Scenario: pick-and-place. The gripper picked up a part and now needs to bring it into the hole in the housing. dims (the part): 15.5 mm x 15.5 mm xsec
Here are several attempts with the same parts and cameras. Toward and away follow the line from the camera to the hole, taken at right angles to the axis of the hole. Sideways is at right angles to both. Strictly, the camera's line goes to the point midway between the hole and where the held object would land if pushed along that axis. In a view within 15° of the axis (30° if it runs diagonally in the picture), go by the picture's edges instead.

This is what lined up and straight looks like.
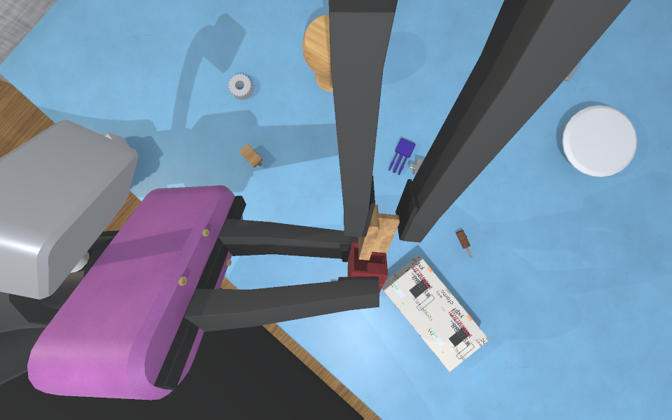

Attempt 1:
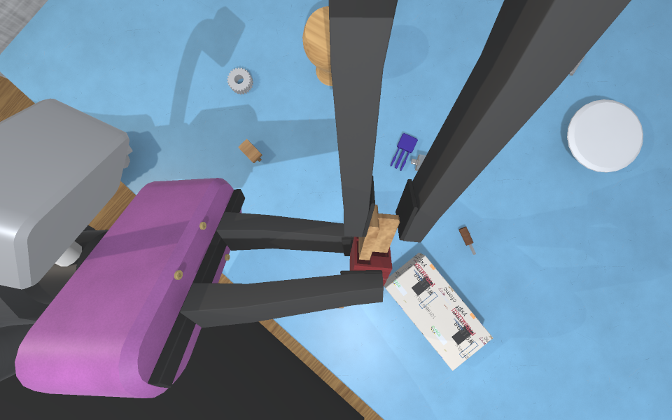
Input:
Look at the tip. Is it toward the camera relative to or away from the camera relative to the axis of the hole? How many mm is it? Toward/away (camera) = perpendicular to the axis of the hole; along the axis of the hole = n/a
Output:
Away, 0.1 mm
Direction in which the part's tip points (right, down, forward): [-0.08, 0.66, 0.75]

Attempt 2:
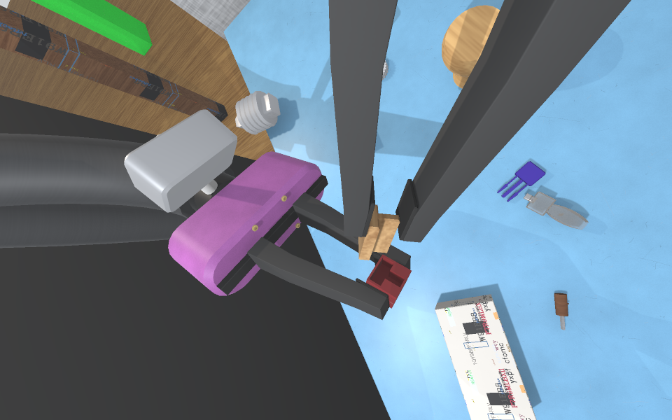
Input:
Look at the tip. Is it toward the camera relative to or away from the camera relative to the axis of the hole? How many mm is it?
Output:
Away, 1.9 mm
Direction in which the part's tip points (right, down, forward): [-0.08, 0.67, 0.74]

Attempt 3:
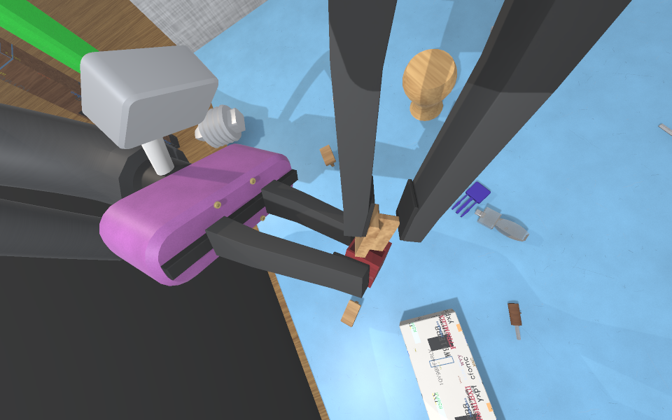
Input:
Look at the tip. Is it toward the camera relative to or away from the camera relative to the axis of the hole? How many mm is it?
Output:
Toward, 4.0 mm
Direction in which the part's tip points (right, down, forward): [-0.17, 0.61, 0.78]

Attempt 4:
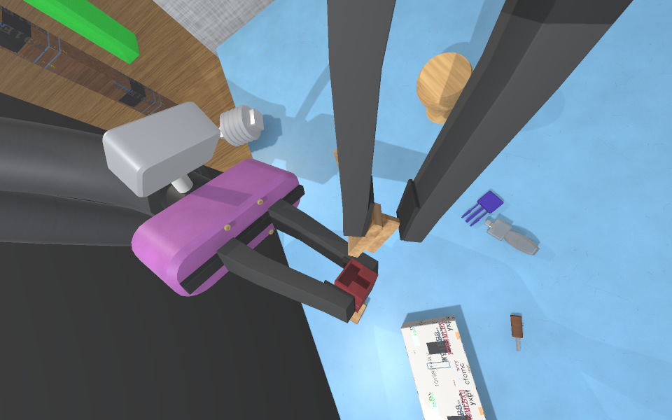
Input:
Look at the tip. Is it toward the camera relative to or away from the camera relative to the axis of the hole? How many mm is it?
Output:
Away, 1.8 mm
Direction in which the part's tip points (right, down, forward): [-0.38, 0.61, 0.70]

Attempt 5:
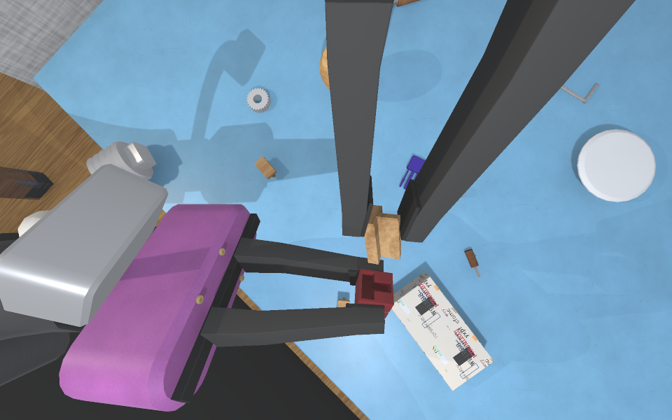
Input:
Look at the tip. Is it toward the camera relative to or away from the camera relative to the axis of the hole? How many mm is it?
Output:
Away, 4.9 mm
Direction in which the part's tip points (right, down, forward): [0.17, 0.78, 0.60]

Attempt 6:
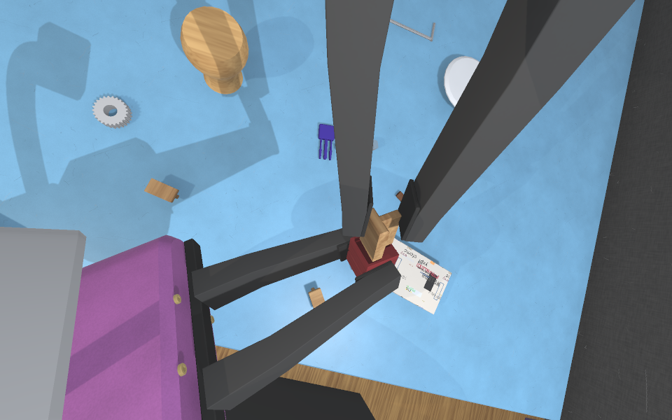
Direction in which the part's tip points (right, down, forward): [0.00, 0.58, 0.81]

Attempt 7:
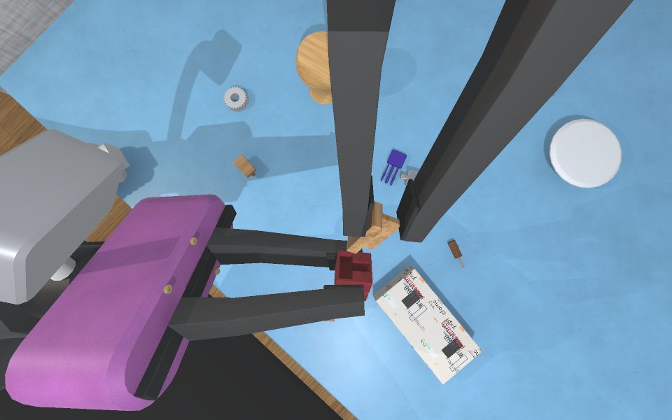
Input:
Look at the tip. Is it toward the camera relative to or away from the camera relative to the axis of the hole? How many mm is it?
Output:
Away, 4.9 mm
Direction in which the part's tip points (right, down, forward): [-0.39, 0.52, 0.76]
